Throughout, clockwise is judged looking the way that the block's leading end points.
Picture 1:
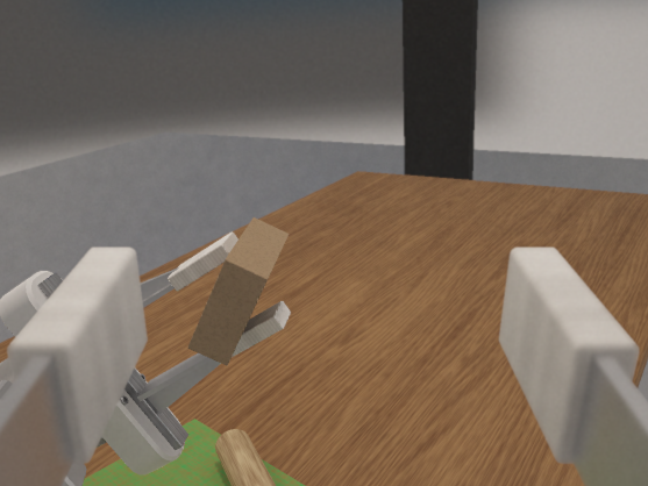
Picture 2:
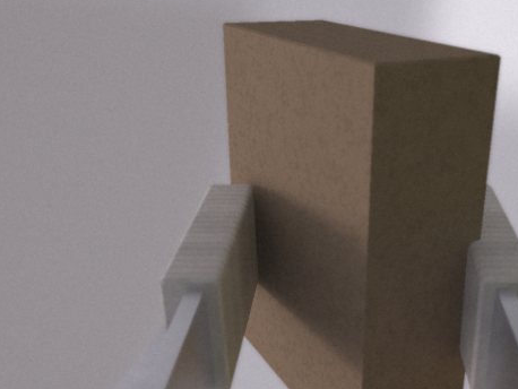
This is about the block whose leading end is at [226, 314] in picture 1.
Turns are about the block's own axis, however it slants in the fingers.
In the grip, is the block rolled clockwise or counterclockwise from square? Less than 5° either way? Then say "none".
Clockwise
